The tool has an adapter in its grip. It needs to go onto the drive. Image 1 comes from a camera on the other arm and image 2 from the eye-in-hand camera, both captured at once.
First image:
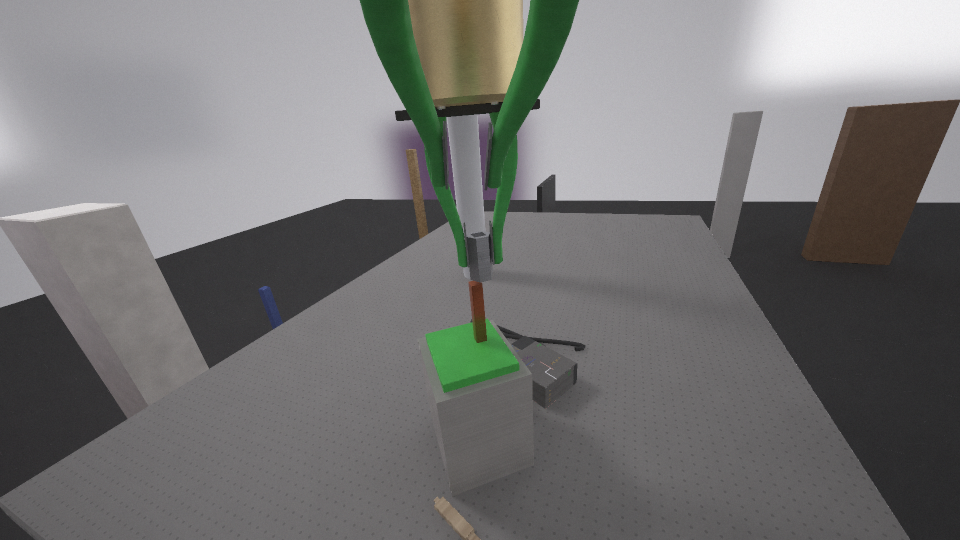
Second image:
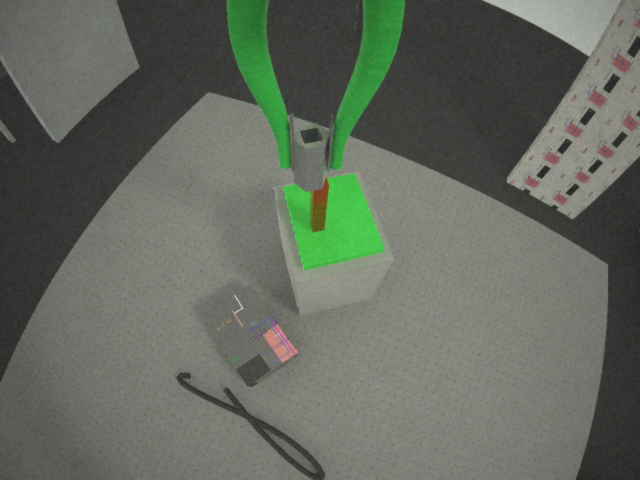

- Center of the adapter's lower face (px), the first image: (481, 277)
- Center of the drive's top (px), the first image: (475, 282)
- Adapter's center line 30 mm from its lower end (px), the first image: (479, 242)
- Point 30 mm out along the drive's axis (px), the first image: (472, 248)
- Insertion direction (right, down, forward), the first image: [0.08, 0.91, 0.40]
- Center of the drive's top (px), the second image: (319, 181)
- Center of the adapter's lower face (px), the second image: (310, 179)
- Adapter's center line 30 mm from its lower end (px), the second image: (311, 144)
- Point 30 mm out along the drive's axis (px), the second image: (322, 146)
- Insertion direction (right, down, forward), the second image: [-0.05, 0.45, 0.89]
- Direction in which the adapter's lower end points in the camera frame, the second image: [-0.05, 0.45, 0.89]
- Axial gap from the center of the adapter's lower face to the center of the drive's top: 3.4 mm
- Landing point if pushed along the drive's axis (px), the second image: (310, 183)
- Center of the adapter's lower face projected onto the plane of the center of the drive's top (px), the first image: (482, 281)

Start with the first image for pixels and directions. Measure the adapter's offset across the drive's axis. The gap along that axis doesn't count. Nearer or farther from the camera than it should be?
farther

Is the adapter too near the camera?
No

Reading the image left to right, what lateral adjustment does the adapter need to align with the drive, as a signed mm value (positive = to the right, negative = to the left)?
-5.8 mm

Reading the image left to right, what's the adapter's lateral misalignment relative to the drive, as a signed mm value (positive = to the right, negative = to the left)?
+5.8 mm

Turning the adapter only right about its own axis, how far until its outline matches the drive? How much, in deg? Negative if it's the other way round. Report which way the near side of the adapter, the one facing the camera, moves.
-2

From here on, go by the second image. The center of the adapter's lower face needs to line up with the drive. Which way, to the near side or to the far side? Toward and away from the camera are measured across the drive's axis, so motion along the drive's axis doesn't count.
Far side

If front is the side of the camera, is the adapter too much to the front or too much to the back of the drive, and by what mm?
Too much to the front, 1.8 mm.
